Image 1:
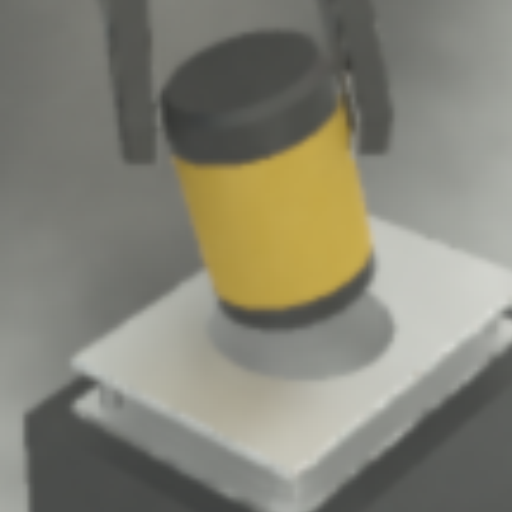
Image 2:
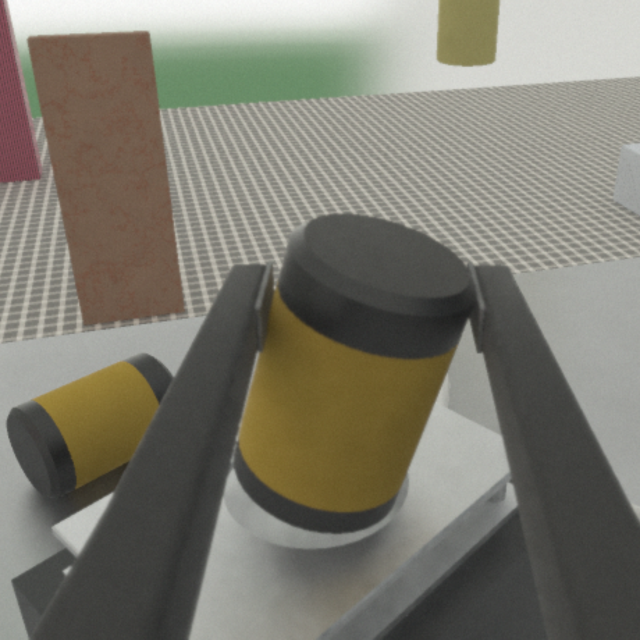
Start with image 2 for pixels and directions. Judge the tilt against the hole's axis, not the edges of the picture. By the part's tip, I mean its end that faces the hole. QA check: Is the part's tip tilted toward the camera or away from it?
The tip is tilted 2° away from the camera.
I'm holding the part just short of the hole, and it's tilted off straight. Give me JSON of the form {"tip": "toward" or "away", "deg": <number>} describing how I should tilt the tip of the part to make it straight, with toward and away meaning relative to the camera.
{"tip": "toward", "deg": 2}
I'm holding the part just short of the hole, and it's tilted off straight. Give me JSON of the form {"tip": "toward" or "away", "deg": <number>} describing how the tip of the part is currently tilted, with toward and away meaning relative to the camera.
{"tip": "away", "deg": 2}
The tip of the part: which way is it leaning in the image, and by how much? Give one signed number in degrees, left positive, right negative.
16°
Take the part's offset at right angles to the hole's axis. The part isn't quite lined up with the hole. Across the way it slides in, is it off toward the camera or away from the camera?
toward
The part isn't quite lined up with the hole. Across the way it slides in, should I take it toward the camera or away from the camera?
away
